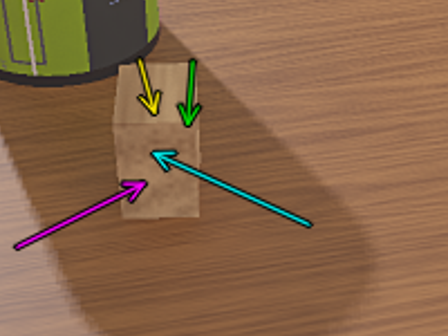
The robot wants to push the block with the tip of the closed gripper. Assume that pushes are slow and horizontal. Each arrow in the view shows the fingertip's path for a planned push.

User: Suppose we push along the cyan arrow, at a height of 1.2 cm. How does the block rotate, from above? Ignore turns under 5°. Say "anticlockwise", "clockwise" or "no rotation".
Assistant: clockwise
